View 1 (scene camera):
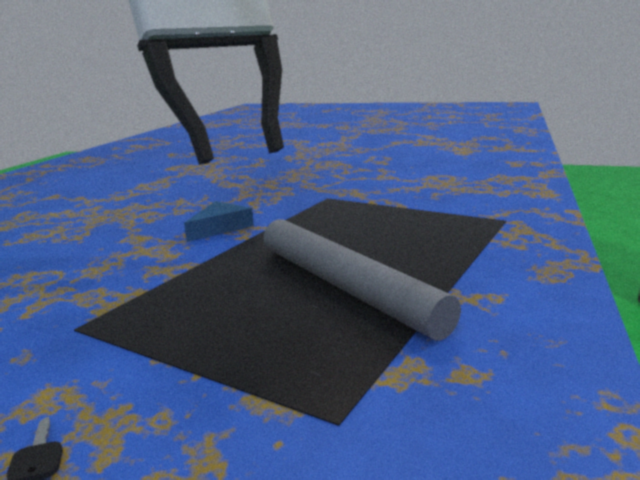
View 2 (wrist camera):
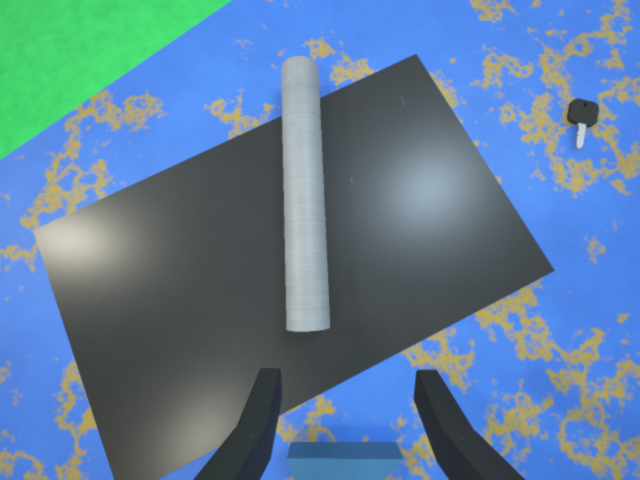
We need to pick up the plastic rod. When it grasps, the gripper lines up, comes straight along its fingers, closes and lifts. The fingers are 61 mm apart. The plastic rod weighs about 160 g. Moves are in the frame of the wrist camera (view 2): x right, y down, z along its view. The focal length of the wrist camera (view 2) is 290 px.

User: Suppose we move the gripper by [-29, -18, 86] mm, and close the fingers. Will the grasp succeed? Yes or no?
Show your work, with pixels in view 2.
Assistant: Open fingertips: [257, 304] and [338, 304]
Their height above the table: 14 mm
Way in: clear.
The fingers overlap it by 24 mm from their tips.
Width at the pads: 31 mm
Once gripped, the pads press on it head-on.
Weight: about 160 g
Center of mass: [303, 189]
The pads can hold that.
Answer: Yes

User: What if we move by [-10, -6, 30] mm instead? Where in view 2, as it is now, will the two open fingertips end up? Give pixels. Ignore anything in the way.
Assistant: [270, 347] and [378, 348]

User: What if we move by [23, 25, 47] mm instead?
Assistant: [328, 385] and [427, 386]
